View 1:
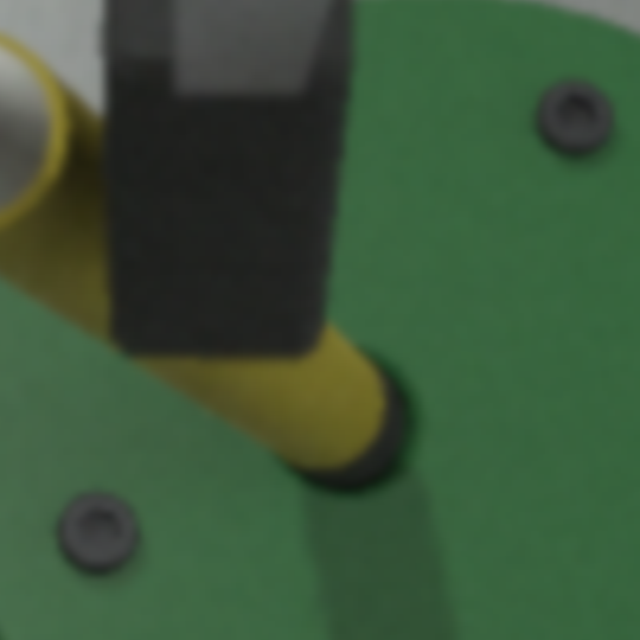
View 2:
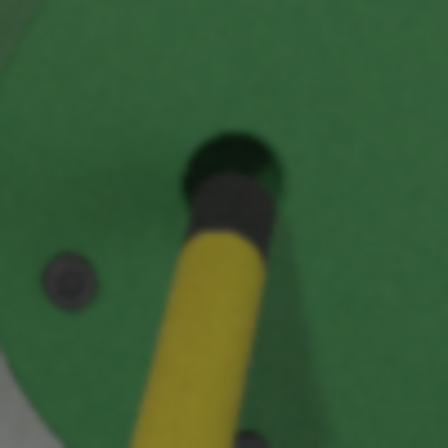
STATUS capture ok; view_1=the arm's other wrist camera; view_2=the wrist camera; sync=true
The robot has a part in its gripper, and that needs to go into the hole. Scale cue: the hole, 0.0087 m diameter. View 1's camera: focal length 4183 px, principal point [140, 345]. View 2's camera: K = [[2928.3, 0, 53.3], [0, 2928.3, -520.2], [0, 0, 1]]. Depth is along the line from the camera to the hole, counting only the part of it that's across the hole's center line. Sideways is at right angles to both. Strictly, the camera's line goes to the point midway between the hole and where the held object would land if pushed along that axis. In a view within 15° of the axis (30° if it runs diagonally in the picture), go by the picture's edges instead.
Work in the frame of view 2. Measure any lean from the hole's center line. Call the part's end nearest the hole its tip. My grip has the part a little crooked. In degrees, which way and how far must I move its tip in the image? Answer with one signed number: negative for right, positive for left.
16°
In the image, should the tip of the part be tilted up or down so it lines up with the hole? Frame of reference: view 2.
down
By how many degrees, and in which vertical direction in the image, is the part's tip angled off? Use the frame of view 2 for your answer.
13° up
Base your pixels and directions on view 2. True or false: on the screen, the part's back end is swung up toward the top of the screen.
False
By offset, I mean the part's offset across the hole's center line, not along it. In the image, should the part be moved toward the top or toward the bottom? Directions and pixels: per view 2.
Top
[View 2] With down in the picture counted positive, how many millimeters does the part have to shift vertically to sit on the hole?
-1.1 mm
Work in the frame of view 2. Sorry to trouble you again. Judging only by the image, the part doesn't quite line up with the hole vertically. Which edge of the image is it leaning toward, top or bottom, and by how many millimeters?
Bottom, 1.1 mm
